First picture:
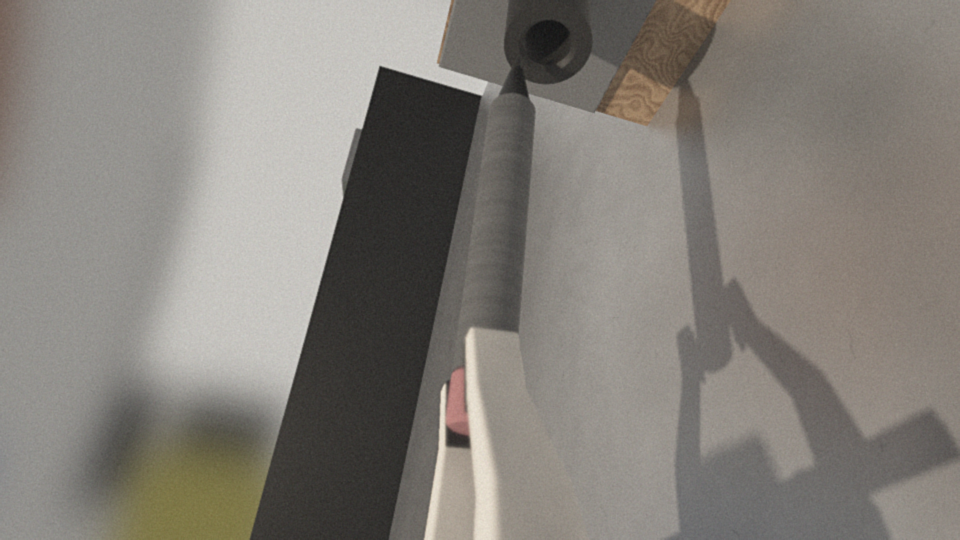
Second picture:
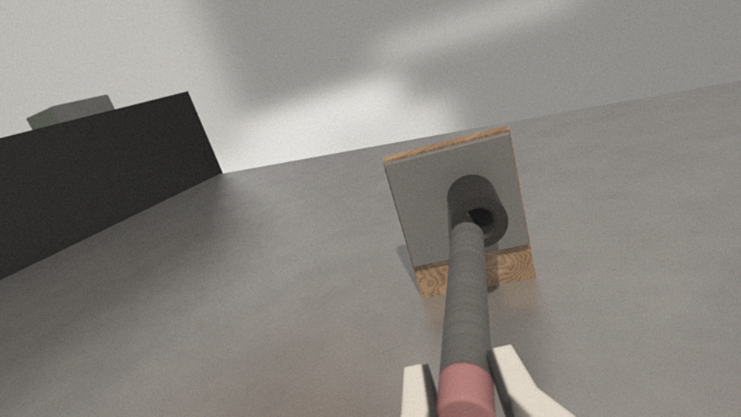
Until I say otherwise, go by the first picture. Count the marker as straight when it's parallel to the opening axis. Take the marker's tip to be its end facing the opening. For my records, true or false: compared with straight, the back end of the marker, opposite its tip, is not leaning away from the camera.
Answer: False

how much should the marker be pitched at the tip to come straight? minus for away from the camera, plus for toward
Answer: -6°

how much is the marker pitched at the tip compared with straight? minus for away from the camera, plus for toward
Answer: +6°

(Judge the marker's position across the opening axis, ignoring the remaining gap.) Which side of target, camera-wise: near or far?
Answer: Far.

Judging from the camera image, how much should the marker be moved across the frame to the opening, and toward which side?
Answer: 10.6 mm toward the right

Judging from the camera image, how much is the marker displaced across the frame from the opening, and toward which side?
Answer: 10.6 mm toward the left
